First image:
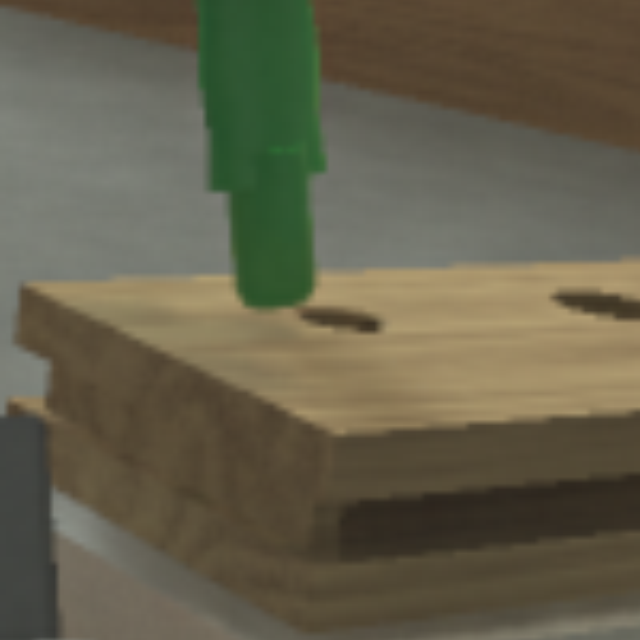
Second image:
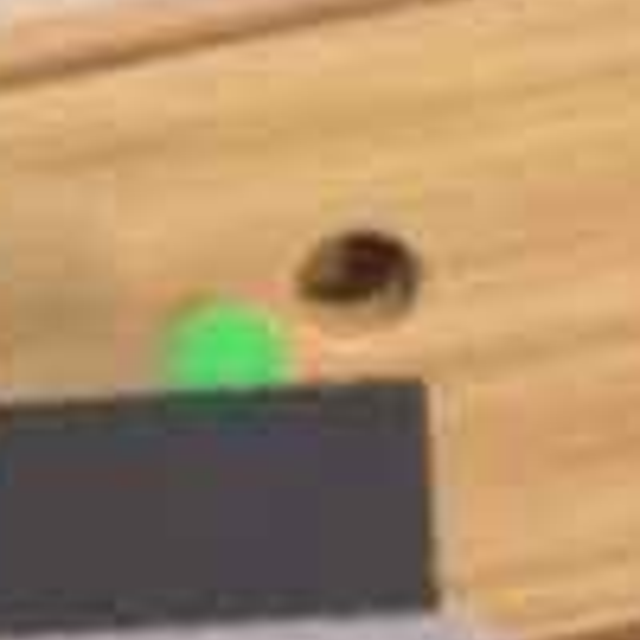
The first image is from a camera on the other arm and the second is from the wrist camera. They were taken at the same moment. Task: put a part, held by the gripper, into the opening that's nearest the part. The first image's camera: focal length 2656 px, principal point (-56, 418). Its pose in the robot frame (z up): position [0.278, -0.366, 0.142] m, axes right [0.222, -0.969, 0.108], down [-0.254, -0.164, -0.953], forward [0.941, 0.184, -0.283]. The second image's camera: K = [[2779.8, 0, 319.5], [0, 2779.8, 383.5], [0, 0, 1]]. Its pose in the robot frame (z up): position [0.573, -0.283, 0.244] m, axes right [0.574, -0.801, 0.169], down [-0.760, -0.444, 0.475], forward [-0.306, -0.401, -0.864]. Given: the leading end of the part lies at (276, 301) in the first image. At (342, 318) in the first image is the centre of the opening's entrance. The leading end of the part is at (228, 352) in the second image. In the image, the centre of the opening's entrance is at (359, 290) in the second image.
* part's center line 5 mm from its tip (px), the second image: (225, 380)
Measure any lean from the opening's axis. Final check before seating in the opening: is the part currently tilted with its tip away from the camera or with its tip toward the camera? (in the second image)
It is tilted with its tip 10° away from the camera.
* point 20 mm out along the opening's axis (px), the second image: (420, 441)
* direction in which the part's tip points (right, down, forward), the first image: [0.10, 0.96, 0.24]
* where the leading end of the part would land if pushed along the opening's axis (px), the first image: (273, 326)
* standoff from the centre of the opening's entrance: 2.3 mm
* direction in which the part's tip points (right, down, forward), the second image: [0.01, -0.37, 0.93]
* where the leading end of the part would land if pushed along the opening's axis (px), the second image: (223, 335)
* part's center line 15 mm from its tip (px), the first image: (264, 139)
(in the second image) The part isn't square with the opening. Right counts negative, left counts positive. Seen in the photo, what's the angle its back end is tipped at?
8°
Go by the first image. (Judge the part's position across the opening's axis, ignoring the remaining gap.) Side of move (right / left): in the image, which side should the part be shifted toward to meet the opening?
Right
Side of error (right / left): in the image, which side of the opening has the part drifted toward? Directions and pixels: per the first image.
Left
